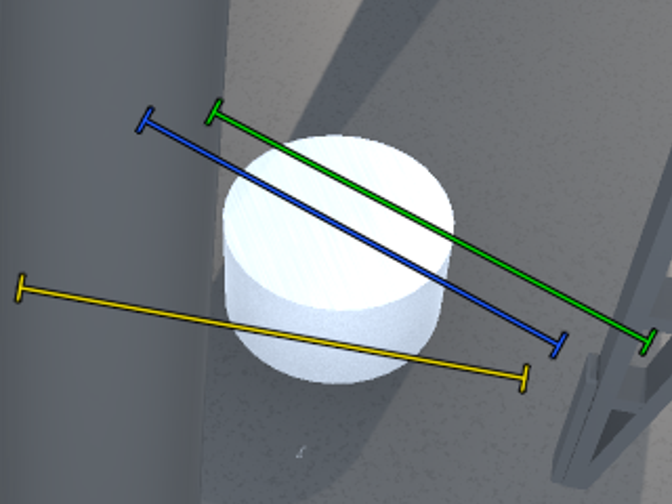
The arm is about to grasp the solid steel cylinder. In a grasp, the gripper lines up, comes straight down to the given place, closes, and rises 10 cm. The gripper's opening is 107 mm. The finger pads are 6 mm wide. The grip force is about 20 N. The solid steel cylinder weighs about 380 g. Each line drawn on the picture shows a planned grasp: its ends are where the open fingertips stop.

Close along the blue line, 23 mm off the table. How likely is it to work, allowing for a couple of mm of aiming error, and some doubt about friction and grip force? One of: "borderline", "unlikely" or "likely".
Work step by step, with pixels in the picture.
Open fingertips: (144, 120) and (558, 345)
Way in: clear.
The fingers overlap it by 4 mm from their tips.
Width at the pads: 48 mm
Once gripped, the pads press on it head-on.
Weight: about 380 g
Center of mass: (335, 257), 1 mm horizontally from the middle of where it's gripped
The pads can hold that.
Answer: likely
